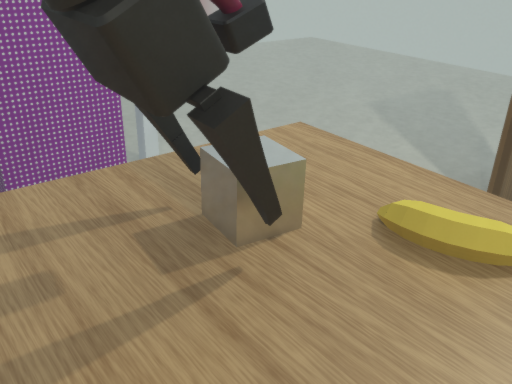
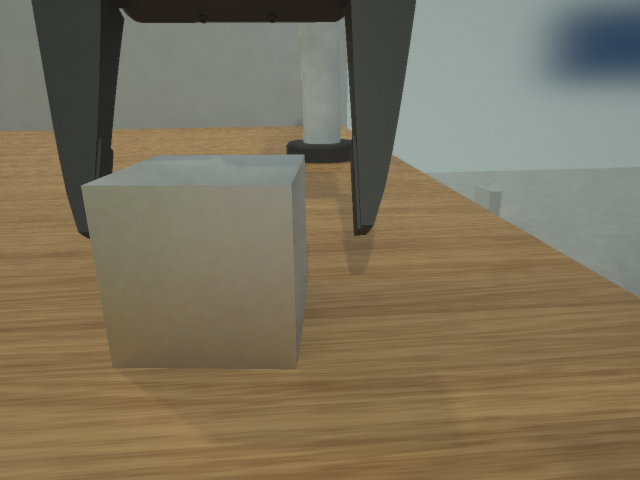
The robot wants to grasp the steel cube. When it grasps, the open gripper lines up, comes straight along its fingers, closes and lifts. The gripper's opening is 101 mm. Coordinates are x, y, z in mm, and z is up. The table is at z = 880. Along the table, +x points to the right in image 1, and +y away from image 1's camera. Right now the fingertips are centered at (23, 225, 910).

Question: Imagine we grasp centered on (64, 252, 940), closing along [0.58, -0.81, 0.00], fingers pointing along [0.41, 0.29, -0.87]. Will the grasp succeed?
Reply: No

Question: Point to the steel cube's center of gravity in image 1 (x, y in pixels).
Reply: (251, 188)
